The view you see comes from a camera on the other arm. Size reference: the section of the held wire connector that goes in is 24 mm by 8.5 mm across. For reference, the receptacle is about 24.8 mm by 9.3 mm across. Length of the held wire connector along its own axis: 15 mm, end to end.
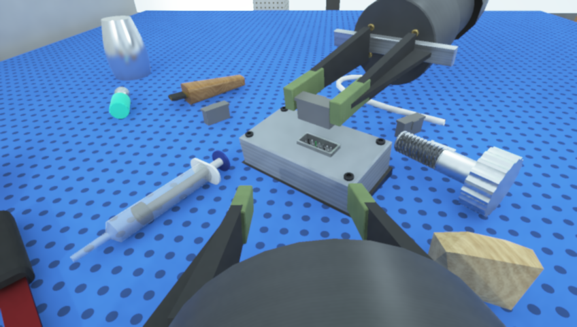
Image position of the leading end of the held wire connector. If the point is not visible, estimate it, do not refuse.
(316, 120)

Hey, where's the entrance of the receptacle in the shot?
(318, 142)

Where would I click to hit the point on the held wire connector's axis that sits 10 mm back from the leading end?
(316, 106)

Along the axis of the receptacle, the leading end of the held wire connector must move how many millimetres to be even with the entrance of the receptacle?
16.5 mm

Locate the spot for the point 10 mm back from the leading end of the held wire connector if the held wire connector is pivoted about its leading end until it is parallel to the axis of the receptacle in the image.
(316, 106)

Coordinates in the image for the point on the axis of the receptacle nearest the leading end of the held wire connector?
(316, 120)

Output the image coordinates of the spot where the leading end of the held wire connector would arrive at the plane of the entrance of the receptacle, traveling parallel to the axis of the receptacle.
(318, 142)

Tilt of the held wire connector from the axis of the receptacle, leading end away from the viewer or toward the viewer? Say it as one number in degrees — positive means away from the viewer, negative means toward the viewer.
0

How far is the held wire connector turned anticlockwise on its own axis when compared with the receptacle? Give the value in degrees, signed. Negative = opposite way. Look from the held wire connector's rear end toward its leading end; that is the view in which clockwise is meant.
0
